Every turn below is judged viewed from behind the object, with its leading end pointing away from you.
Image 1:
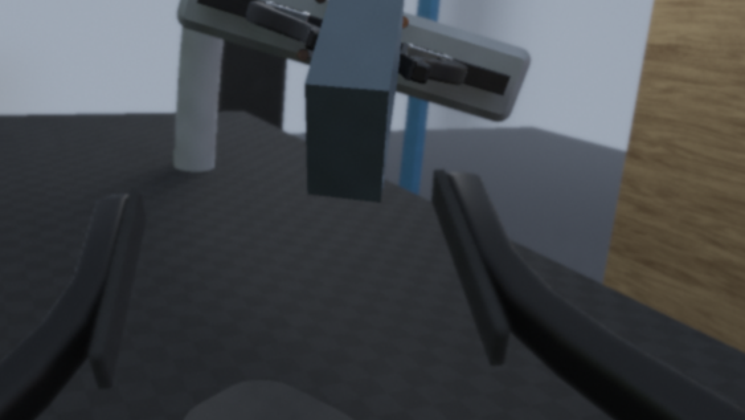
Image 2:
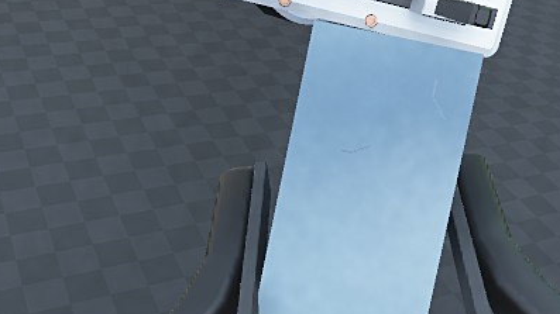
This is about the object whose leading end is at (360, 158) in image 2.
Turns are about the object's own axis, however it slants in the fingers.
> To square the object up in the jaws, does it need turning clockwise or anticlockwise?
anticlockwise
